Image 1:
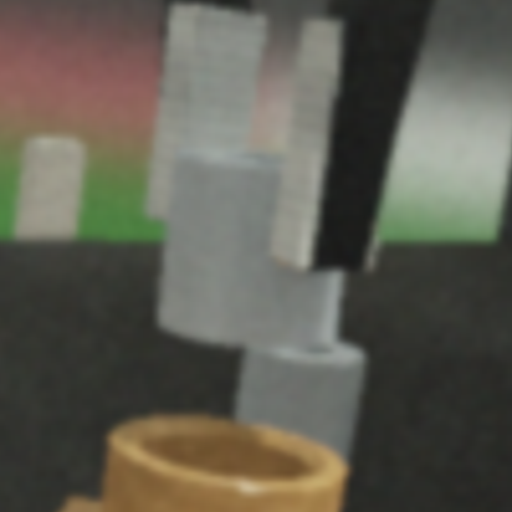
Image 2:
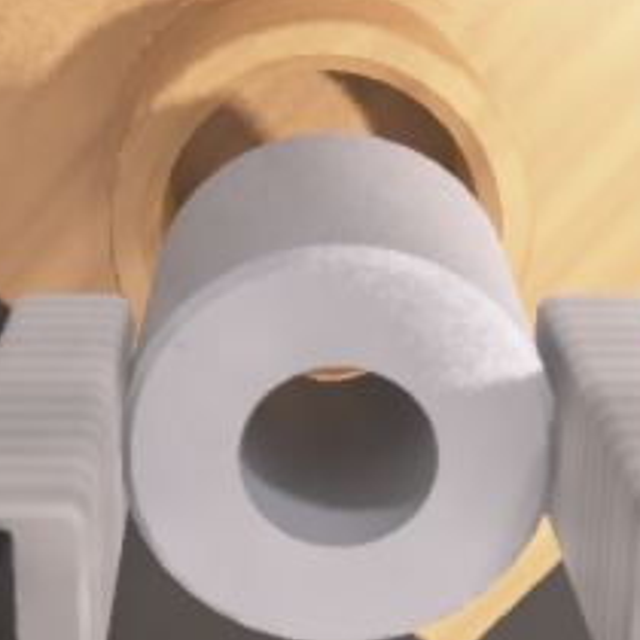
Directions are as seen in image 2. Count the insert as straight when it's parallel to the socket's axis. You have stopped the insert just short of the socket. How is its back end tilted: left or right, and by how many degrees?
Left, 1.7°

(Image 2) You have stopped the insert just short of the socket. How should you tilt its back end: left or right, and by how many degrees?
Right, 1.7°

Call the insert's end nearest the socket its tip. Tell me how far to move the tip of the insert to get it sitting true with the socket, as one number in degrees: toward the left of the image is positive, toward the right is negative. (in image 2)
1.7°

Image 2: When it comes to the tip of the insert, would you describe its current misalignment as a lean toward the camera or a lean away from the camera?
Toward
